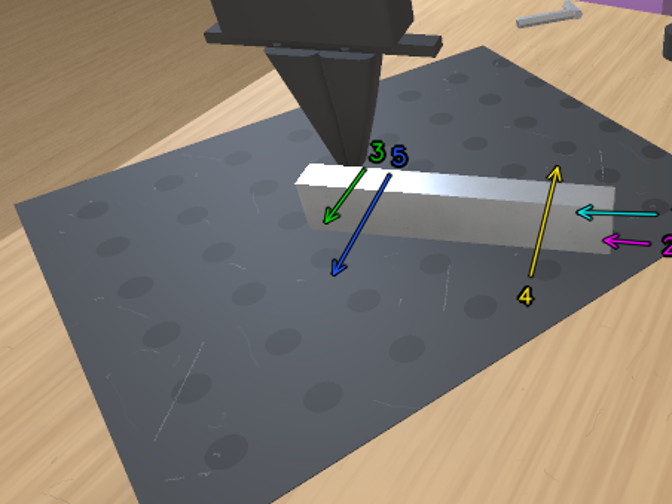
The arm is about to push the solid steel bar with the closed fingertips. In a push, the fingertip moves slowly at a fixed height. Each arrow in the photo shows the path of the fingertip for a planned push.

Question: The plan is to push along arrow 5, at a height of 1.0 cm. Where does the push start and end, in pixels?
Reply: From (389, 175) to (333, 273)

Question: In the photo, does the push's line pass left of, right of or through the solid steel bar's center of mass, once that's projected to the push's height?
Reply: Left of it

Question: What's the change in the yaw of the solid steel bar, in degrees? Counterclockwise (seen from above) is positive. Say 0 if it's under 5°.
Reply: 41
